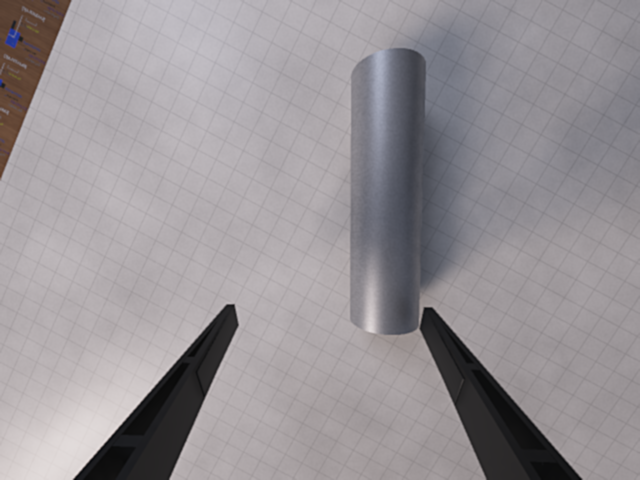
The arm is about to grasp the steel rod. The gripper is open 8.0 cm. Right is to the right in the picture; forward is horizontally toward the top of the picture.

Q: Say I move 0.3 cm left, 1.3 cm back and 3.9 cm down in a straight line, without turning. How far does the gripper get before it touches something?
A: About 0.6 cm
